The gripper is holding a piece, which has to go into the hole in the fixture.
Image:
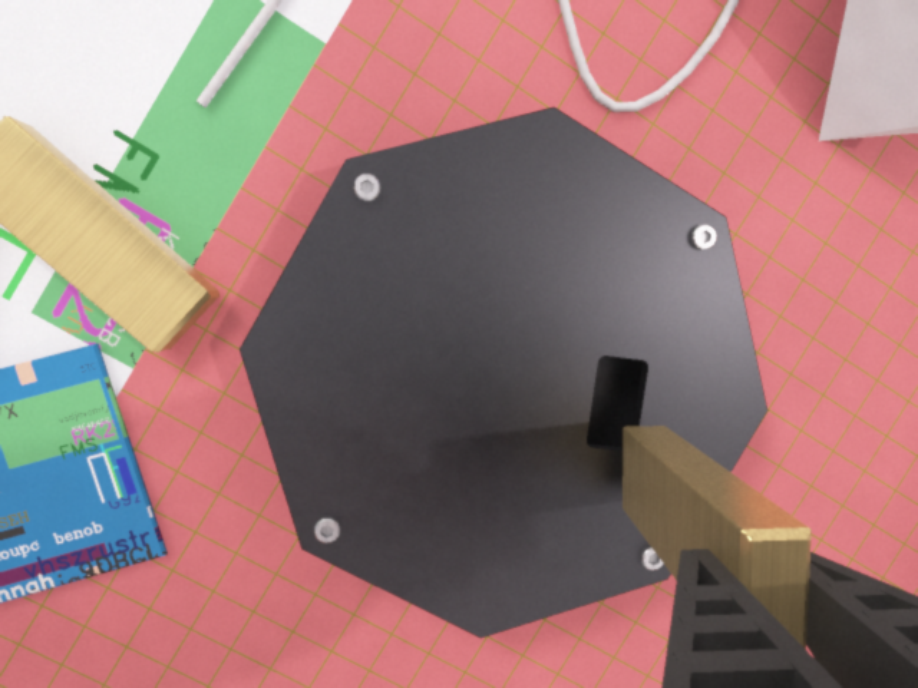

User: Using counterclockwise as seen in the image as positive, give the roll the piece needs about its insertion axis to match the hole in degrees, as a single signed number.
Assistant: -8.7
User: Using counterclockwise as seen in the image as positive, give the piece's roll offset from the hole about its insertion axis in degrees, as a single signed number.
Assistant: 8.7
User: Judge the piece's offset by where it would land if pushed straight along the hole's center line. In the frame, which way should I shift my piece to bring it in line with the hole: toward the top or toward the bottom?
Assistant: top
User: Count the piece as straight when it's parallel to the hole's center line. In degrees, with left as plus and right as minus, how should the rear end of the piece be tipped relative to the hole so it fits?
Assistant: -4.6°
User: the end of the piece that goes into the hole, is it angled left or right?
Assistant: right
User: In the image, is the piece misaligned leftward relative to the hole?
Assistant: No
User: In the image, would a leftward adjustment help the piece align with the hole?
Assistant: Yes
